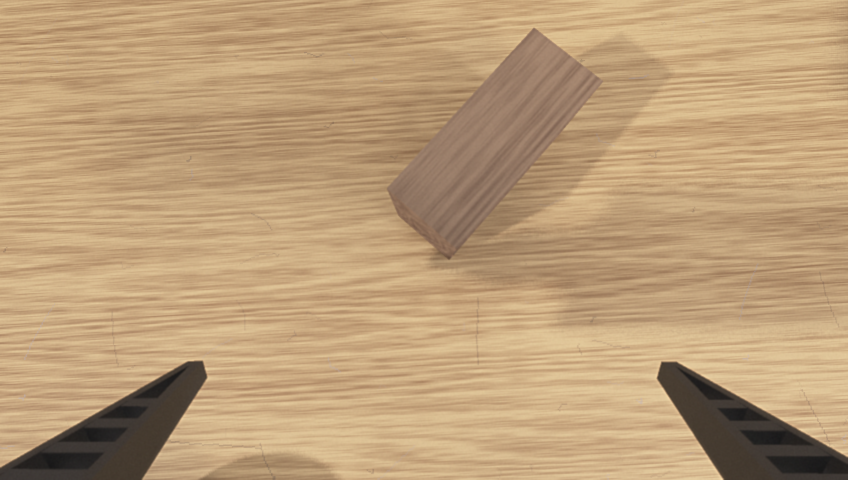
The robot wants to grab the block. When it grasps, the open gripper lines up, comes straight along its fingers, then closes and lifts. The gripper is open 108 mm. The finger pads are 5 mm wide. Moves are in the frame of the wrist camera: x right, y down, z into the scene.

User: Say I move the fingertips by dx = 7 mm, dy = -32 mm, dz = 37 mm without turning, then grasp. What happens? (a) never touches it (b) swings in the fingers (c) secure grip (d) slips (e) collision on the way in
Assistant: d

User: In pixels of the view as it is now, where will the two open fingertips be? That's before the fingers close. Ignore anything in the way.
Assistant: (288, 235) and (611, 234)

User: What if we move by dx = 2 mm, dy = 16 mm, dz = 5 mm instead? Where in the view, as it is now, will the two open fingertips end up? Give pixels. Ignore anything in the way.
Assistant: (224, 423) and (654, 425)

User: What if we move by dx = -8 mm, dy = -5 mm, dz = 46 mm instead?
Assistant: (256, 312) and (559, 312)

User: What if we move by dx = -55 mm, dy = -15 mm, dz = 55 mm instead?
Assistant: (143, 280) and (425, 280)

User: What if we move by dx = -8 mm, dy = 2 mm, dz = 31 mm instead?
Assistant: (236, 341) and (574, 341)

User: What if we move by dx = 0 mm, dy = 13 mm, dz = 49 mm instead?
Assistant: (281, 360) and (576, 361)

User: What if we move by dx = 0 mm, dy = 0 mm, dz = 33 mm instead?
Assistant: (262, 335) and (596, 335)
